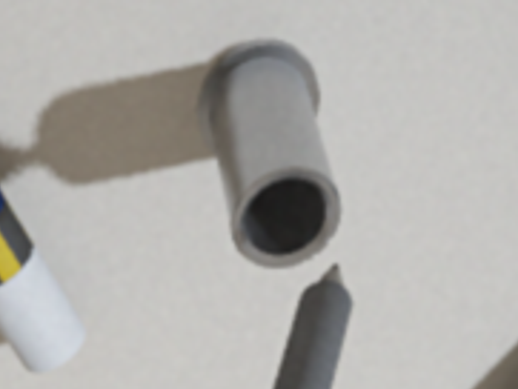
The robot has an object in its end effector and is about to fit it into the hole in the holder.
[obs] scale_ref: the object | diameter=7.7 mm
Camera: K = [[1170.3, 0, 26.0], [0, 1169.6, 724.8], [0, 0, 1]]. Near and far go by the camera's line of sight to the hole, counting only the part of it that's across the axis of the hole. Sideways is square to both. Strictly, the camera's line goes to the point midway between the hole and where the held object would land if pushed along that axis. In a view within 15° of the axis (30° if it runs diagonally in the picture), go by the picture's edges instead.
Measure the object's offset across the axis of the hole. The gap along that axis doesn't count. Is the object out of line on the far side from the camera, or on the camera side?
On the far side from the camera, 2.6 mm.
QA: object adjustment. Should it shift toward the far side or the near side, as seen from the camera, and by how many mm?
Near side, 2.6 mm
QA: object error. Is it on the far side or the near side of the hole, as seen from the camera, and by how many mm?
Far side, 2.6 mm
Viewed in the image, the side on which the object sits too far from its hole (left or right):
Right
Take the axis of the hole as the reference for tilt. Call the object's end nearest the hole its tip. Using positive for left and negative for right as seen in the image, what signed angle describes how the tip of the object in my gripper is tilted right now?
-17°
